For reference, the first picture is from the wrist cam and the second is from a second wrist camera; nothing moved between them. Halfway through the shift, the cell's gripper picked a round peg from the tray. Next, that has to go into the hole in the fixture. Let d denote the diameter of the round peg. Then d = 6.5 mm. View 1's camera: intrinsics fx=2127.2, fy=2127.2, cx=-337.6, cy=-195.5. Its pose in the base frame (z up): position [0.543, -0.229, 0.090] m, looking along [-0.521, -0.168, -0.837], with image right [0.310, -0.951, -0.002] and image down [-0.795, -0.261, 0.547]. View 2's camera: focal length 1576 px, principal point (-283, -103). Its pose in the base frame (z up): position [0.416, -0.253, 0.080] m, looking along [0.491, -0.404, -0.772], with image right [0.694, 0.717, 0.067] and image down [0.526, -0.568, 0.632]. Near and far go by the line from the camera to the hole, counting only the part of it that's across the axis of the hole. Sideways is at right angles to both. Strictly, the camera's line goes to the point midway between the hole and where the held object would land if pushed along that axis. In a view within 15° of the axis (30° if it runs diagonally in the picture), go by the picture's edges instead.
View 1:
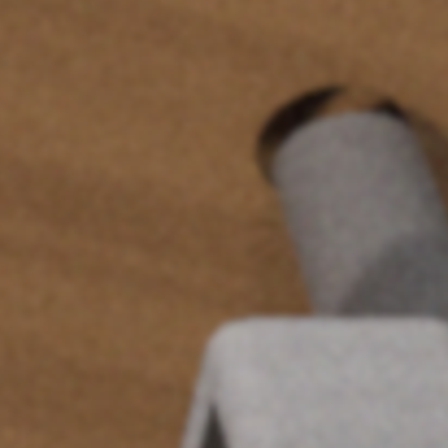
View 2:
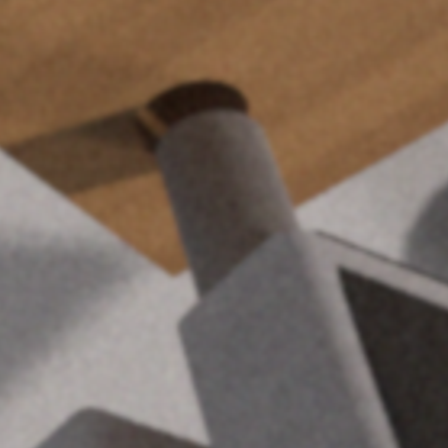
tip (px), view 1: (344, 156)
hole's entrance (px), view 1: (332, 143)
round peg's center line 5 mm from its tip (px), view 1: (372, 242)
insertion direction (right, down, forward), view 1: [0.00, -0.55, 0.84]
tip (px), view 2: (208, 143)
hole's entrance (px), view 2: (190, 120)
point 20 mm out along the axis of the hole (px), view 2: (308, 412)
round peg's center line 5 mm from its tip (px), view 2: (230, 207)
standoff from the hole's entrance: 1.6 mm
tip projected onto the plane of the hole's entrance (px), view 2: (200, 123)
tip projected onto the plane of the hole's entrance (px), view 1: (334, 131)
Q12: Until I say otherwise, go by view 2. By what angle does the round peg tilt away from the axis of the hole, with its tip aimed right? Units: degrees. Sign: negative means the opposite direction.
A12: 2
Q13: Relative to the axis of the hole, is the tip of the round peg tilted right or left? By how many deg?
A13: 2 degrees right
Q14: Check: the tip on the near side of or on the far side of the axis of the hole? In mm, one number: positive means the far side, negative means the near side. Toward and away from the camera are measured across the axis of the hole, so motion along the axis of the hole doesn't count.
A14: 0.6
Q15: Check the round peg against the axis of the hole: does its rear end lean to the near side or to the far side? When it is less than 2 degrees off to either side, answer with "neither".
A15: near side
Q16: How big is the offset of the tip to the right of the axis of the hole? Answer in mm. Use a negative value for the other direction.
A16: 0.5
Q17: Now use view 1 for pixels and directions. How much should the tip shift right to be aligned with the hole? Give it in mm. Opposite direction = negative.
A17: -0.3
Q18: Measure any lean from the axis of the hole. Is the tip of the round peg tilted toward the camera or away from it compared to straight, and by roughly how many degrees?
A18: Toward the camera, 4°
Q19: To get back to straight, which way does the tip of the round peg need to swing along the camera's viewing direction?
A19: Away from the camera
